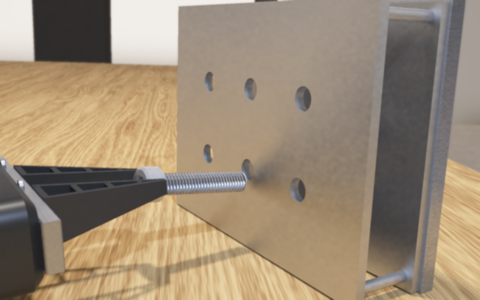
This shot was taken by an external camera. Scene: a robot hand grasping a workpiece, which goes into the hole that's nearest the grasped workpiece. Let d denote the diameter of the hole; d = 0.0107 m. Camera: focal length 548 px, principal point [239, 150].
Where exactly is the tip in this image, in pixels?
[241, 181]
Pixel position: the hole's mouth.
[247, 169]
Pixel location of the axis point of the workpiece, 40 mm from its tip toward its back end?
[170, 184]
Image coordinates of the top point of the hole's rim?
[246, 159]
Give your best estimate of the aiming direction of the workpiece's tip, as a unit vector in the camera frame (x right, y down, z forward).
[0.79, 0.01, 0.61]
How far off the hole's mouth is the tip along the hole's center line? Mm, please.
3.9 mm
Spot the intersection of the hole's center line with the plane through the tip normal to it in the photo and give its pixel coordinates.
[240, 170]
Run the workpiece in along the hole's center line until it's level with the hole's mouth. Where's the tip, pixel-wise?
[248, 180]
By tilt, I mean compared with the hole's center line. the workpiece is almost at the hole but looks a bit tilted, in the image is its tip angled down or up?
its tip is angled down.
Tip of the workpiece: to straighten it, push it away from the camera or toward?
Toward
